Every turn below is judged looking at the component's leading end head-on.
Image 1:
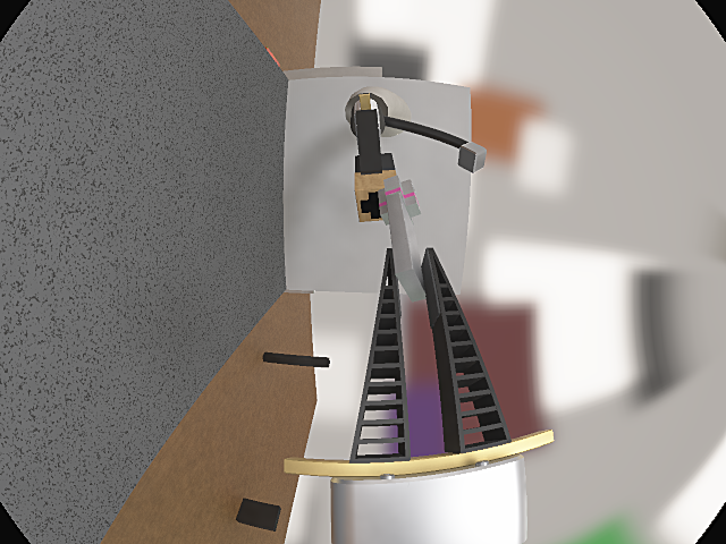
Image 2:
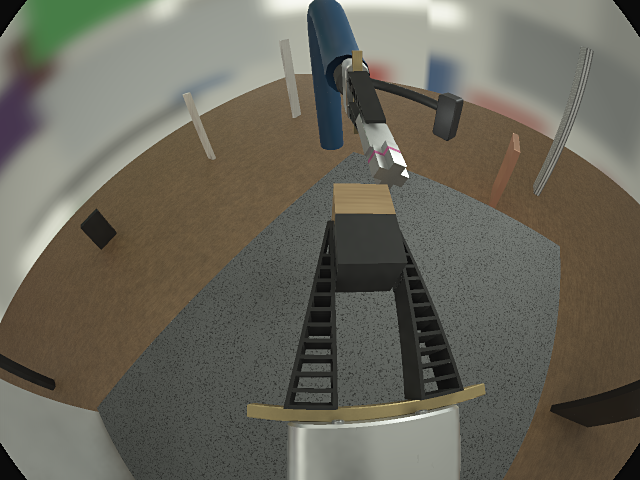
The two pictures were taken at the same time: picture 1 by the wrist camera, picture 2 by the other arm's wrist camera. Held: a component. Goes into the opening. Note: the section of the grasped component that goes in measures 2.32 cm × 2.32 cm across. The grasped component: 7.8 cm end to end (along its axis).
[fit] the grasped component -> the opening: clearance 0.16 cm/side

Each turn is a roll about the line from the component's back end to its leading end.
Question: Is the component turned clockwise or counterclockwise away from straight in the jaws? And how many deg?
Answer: 24° clockwise
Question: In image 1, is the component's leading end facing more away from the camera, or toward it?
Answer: away
